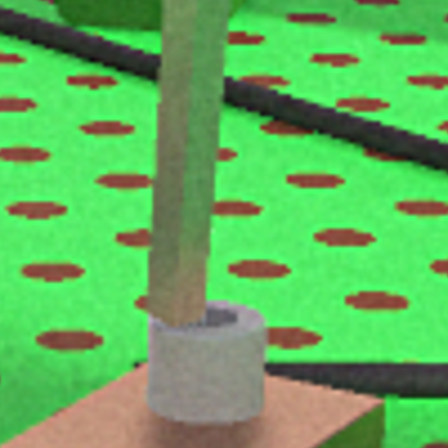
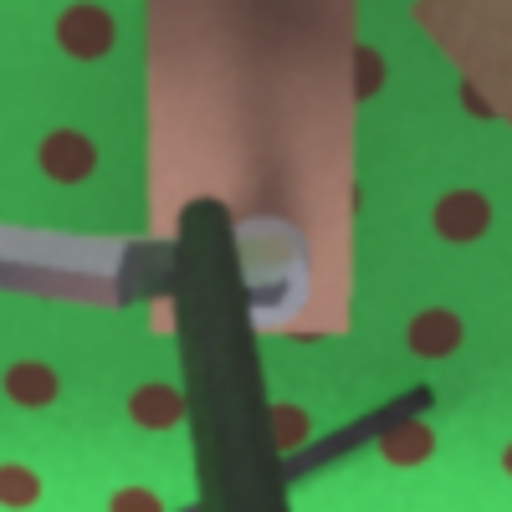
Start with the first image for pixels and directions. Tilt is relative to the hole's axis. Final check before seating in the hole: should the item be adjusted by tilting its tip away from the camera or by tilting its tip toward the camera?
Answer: It should be adjusted by tilting its tip 26° toward the camera.

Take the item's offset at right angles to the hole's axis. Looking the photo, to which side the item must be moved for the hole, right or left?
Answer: Right

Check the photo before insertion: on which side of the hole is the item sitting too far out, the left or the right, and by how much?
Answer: The left, 3 mm

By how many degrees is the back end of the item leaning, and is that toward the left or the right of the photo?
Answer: 2°, toward the right.

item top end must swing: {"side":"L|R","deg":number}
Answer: {"side":"L","deg":2}

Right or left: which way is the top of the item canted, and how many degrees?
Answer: Right, 2 degrees

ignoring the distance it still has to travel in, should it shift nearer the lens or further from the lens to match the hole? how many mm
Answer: further from the lens, 4 mm

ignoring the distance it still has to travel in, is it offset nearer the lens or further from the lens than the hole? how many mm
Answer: nearer the lens, 4 mm
